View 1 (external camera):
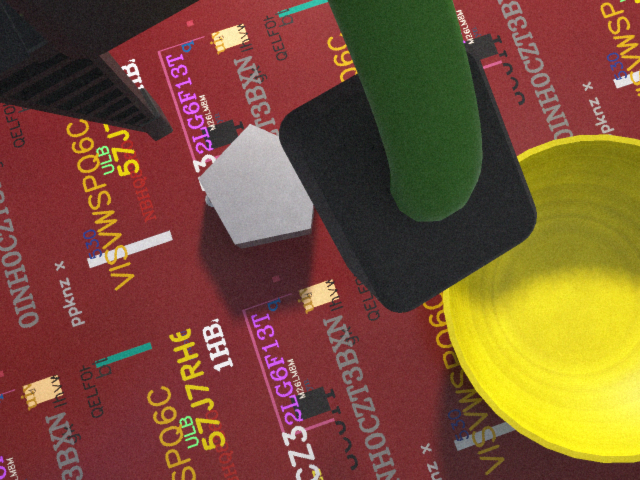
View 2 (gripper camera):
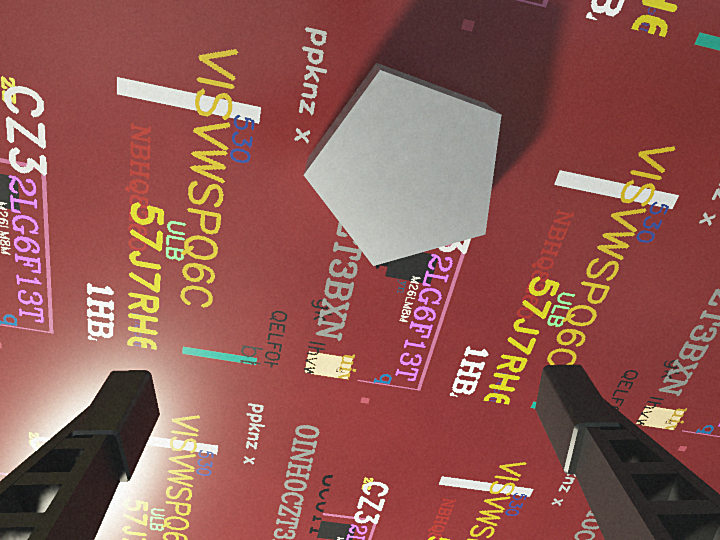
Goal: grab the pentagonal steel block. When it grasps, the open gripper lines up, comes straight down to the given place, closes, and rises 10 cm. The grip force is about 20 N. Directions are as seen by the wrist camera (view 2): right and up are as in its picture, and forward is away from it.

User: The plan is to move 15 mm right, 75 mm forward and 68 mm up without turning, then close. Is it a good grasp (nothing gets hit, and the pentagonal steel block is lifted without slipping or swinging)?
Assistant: Yes

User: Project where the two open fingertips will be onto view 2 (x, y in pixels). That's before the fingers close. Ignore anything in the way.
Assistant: [282, 146] and [509, 145]

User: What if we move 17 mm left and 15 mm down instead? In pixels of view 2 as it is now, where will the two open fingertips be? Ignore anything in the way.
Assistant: [75, 467] and [458, 460]

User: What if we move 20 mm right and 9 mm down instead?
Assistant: [254, 439] and [634, 433]

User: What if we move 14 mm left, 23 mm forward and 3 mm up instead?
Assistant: [137, 358] and [453, 354]
